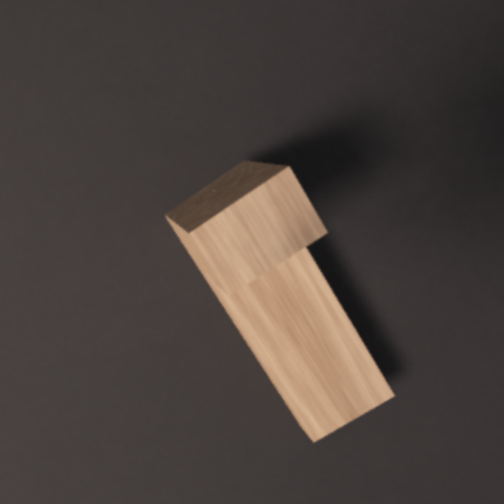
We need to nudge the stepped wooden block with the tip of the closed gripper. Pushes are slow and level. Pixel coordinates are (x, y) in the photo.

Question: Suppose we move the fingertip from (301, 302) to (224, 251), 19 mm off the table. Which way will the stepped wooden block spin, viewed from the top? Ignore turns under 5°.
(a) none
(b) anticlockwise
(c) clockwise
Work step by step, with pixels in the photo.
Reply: In the photo, it goes mostly left.
The center of mass is at (267, 279).
The push's line passes through the center of mass.
Pushing left, through the center of mass, slides it with almost no turn.
Answer: a
